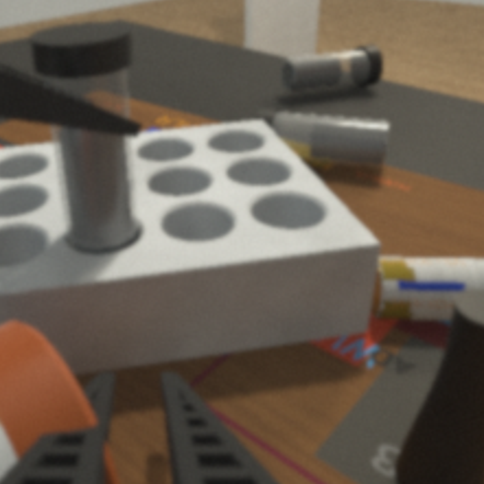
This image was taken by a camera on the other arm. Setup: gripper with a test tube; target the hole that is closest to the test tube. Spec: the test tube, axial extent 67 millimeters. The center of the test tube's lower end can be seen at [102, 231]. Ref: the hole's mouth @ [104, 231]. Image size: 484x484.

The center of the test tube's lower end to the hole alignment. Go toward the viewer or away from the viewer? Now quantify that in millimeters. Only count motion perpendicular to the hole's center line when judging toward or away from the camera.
0.3 mm toward
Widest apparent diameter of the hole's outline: 75 px
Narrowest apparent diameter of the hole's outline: 39 px
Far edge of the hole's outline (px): [102, 213]
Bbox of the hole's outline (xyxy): [66, 213, 141, 252]
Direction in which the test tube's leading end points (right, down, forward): [0.07, 0.88, 0.47]
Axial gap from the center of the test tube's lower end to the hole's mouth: 0.2 mm
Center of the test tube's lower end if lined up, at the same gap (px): [104, 231]
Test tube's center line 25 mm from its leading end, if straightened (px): [95, 164]
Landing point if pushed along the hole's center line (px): [102, 231]
